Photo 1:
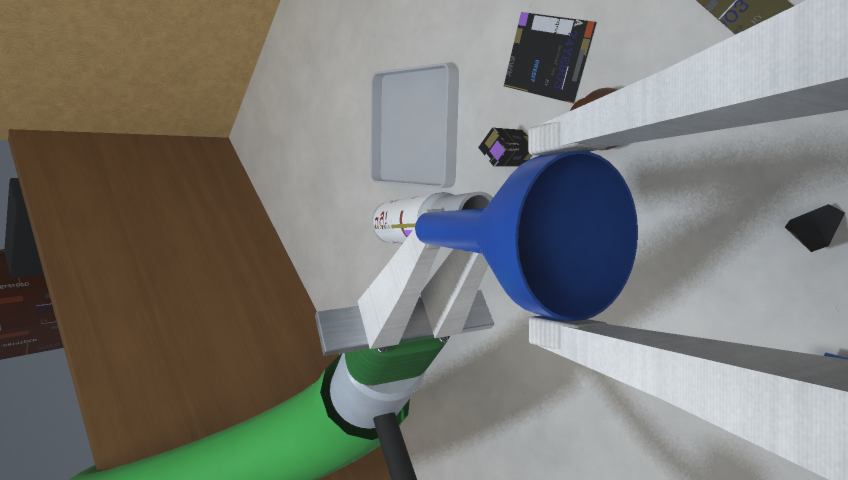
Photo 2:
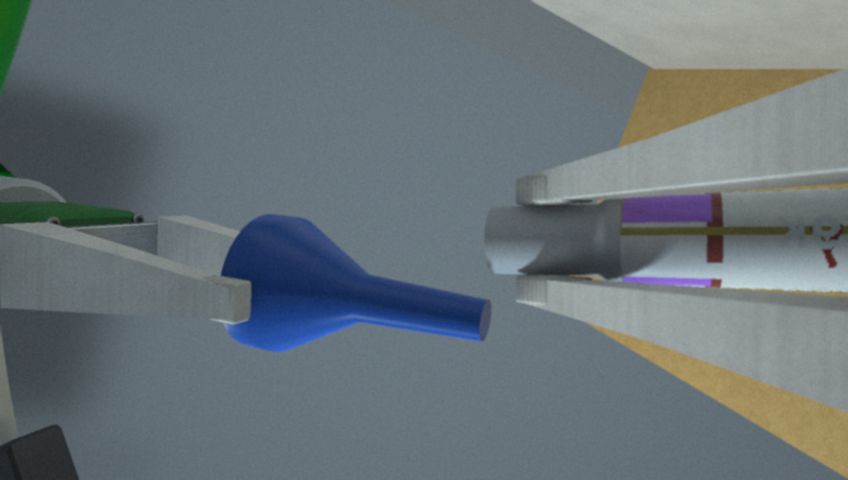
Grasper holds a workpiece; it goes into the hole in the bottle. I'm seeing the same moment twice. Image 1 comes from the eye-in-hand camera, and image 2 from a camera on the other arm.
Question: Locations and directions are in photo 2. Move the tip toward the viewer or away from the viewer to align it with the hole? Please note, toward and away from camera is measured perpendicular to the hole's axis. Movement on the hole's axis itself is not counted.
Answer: Away
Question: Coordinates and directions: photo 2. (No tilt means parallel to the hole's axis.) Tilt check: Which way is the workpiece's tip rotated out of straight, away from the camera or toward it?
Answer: The tip is rotated 4° away from the camera.
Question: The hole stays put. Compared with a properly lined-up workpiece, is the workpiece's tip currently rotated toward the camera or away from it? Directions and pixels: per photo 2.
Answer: The tip is rotated 4° away from the camera.
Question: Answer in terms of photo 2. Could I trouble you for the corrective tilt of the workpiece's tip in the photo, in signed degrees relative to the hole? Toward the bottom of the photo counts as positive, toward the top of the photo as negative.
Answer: -7°
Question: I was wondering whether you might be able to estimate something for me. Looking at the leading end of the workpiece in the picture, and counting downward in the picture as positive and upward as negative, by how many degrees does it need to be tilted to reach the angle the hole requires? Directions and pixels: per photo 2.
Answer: -7°
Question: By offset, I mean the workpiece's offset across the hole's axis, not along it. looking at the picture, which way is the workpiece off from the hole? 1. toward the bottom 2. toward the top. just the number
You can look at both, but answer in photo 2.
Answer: 1
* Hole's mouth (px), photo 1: (479, 216)
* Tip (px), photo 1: (429, 228)
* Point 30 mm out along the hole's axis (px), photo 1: (523, 213)
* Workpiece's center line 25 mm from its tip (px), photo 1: (469, 230)
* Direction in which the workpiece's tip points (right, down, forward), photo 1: [-0.51, -0.05, 0.86]
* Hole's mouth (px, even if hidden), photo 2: (494, 240)
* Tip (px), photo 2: (485, 320)
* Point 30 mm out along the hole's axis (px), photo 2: (398, 240)
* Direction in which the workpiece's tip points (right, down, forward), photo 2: [0.92, 0.13, -0.36]
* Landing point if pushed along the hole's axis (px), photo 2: (491, 320)
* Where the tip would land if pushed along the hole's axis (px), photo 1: (427, 228)
